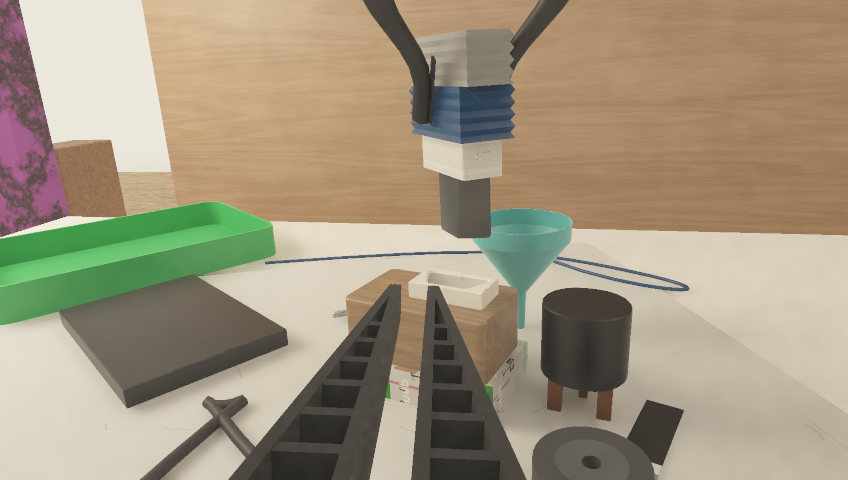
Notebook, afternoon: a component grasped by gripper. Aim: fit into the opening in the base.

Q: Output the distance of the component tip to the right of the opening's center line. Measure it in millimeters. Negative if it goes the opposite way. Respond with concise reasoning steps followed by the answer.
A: Tip at (462, 231), opening at (453, 279)
Gap along the axis ≈ 24.9 mm
Pushed straight in, it lands at (463, 281)
Its miss has a component of 10.2 px right
Scale that way ≈ 2.08 px/mm
Offset = 10.2 / 2.08 = 4.9 mm
Final answer: +4.9

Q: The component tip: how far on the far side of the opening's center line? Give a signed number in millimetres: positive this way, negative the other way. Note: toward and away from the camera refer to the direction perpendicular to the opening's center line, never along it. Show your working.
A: Tip at (462, 231), opening at (453, 279)
Gap along the axis ≈ 24.9 mm
Pushed straight in, it lands at (463, 281)
Its miss has a component of 1.9 px to the near side
Scale that way ≈ 0.76 px/mm
Offset = 1.9 / 0.76 = 2.5 mm
Final answer: -2.5

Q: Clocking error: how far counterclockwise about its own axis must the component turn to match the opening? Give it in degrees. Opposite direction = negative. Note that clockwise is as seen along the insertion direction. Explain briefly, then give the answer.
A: Across its tip, its midline runs from (449, 233) to (475, 229)
Matched to the opening, that would run from (456, 235) to (468, 227)
So it's rolled about 38° clockwise
Final answer: +38

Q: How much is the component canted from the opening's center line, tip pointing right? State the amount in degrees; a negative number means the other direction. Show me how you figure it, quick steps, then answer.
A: Tip at (462, 231)
50 mm back along its center line: (459, 122)
If it were straight, that would be at (460, 122)
The difference has a component of 1.3 px left
At about 2.28 px/mm, that's 1.3 / 2.28 = 0.6 mm
Its back end leans asin(0.6 / 50) = 1° that way, so its tip points right
Final answer: +1
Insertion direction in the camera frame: [0.04, 0.95, 0.30]
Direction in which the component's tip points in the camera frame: [0.05, 0.95, 0.30]
